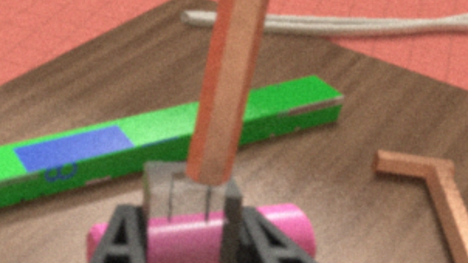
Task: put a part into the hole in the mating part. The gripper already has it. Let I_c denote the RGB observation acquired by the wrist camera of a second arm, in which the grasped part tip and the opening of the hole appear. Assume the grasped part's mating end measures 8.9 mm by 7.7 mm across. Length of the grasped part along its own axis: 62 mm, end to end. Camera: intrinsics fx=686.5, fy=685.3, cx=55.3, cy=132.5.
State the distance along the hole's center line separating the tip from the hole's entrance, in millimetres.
2.7

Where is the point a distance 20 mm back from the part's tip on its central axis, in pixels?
(226, 84)

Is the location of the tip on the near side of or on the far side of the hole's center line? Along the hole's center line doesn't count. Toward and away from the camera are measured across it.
near side

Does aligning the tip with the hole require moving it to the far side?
yes

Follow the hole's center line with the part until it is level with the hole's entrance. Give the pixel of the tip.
(205, 191)

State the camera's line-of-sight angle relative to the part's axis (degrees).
66

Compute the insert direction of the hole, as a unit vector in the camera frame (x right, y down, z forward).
[-0.02, 0.96, 0.29]

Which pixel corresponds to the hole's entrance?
(191, 177)

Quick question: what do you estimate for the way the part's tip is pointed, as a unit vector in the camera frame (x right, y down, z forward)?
[-0.10, 0.92, 0.38]

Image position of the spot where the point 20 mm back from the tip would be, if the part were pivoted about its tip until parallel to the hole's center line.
(215, 80)
